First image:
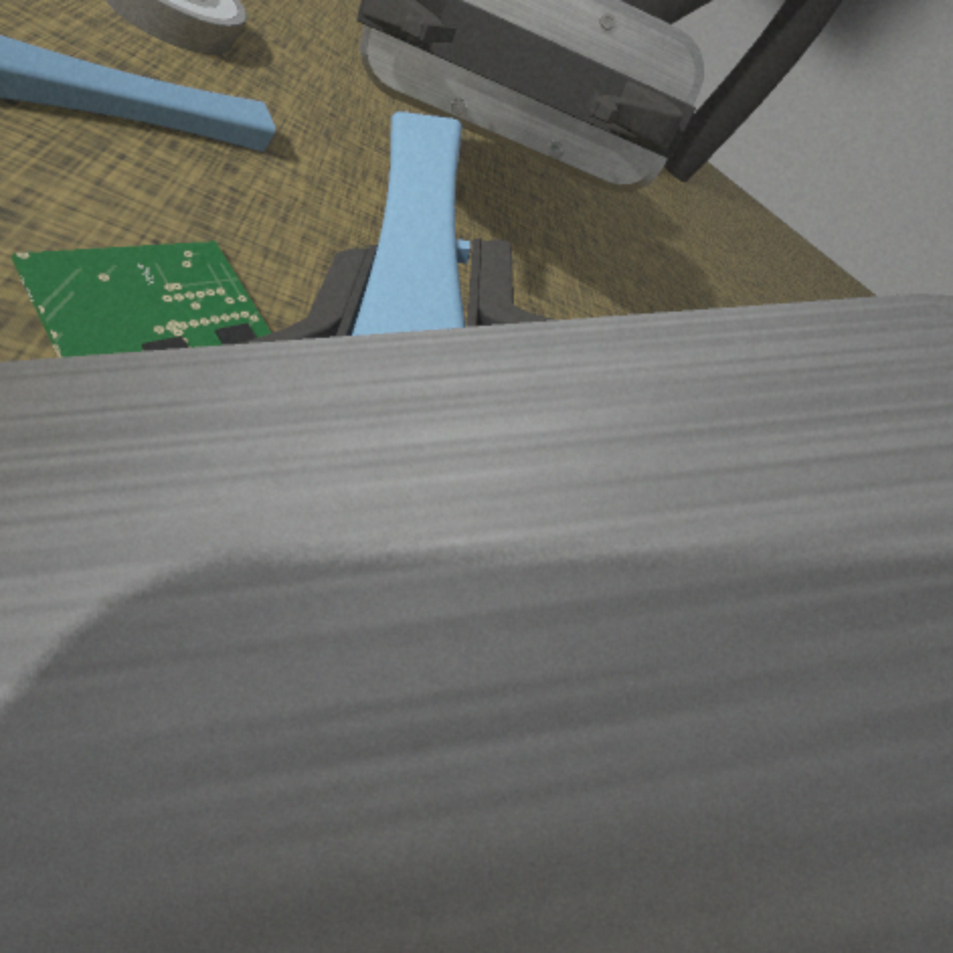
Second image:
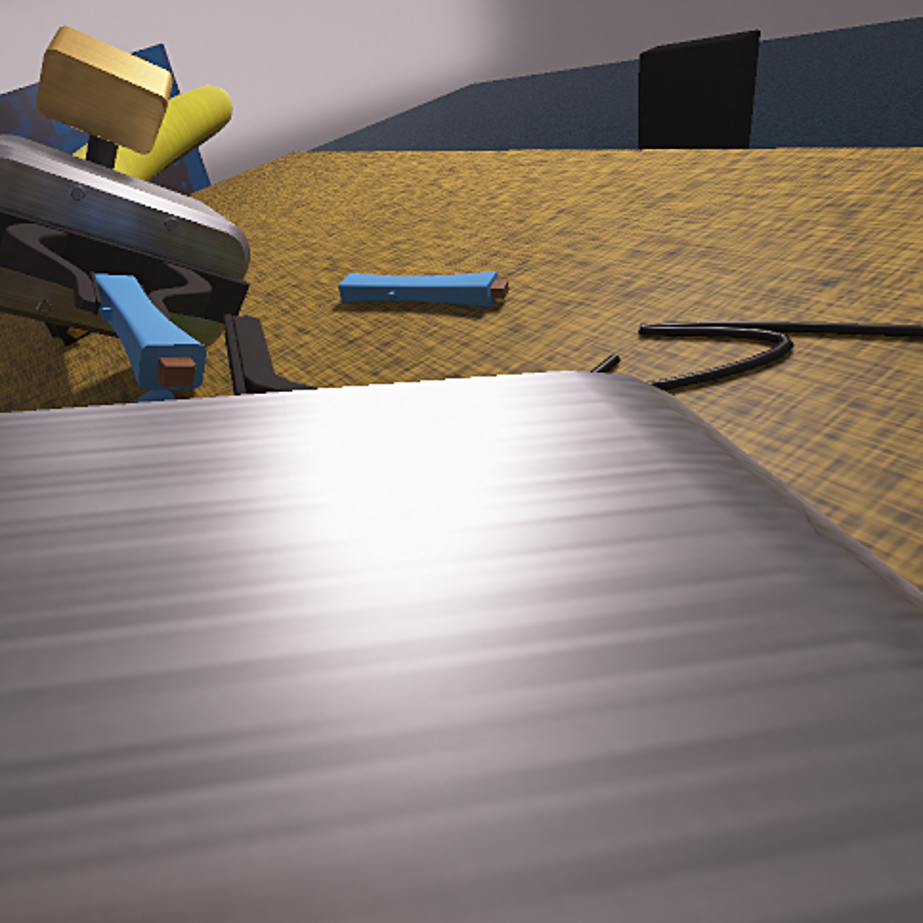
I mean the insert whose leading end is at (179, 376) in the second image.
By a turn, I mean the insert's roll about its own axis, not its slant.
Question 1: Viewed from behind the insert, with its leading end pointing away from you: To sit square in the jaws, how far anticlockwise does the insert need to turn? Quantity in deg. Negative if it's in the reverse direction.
12
